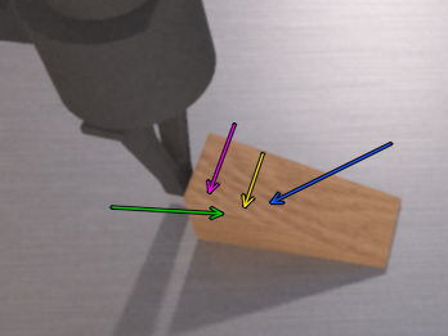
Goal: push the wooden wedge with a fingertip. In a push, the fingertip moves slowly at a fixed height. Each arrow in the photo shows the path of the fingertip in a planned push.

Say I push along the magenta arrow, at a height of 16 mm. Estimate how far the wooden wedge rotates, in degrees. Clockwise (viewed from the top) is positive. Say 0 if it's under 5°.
-29
